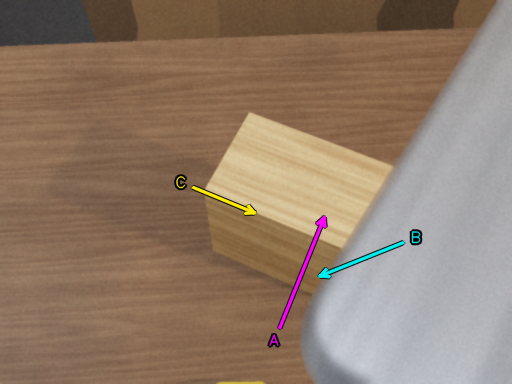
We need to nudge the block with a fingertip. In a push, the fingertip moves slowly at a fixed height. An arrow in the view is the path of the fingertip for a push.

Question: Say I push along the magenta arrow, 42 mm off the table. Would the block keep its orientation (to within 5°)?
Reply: No.
